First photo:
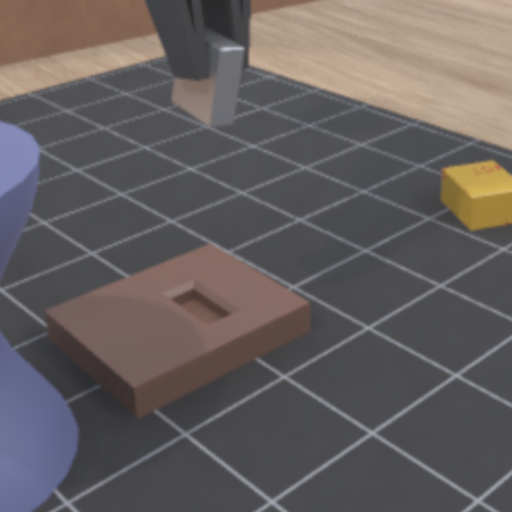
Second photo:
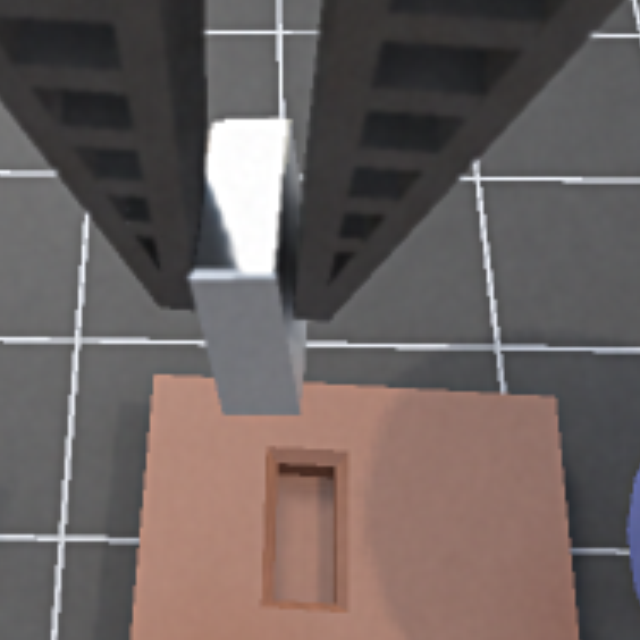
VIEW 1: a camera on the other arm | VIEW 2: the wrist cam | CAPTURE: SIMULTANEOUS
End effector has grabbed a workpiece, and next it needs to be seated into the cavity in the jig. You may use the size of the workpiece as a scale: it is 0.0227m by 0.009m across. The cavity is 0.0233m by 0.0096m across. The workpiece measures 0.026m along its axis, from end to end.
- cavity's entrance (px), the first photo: (200, 301)
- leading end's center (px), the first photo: (201, 113)
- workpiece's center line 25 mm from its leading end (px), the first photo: (211, 39)
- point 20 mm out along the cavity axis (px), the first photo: (196, 249)
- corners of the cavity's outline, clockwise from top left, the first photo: (169, 293), (192, 283), (232, 309), (208, 320)
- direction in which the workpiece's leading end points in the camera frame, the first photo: [-0.17, 0.92, 0.36]
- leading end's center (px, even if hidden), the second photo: (269, 338)
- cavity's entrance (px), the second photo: (306, 526)
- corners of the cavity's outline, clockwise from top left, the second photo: (278, 458), (336, 461), (336, 599), (274, 595)
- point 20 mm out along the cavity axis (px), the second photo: (315, 474)
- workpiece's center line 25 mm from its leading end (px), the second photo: (242, 197)
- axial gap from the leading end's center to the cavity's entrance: 64.9 mm
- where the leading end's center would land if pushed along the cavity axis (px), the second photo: (252, 543)
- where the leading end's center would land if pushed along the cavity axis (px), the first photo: (215, 288)
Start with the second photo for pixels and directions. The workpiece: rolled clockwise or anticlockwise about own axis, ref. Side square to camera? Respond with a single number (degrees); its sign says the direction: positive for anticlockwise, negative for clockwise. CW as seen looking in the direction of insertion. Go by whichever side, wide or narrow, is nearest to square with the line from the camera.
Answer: -13
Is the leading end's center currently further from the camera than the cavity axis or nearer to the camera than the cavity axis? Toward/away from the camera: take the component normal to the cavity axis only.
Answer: nearer
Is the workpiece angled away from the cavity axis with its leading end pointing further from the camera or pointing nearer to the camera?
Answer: nearer
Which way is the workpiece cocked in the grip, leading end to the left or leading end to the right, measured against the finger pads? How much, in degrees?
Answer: right, 9°
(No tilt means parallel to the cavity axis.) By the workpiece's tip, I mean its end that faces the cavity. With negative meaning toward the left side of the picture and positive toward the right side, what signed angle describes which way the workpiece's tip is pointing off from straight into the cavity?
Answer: +10°
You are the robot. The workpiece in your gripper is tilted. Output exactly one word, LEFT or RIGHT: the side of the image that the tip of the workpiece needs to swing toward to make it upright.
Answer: LEFT
